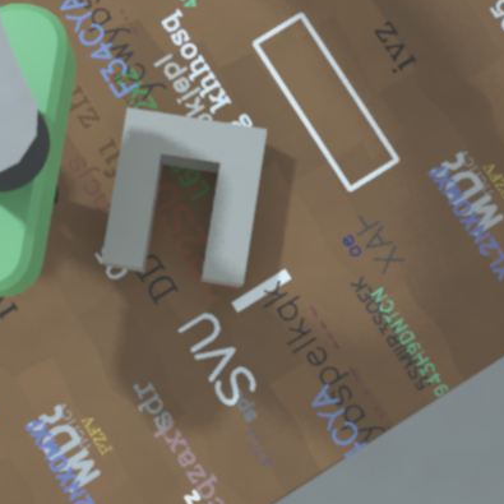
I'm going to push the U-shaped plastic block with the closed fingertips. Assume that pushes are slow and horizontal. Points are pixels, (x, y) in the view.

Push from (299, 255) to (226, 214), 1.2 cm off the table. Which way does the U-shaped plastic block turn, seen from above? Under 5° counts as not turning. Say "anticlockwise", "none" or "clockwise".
none
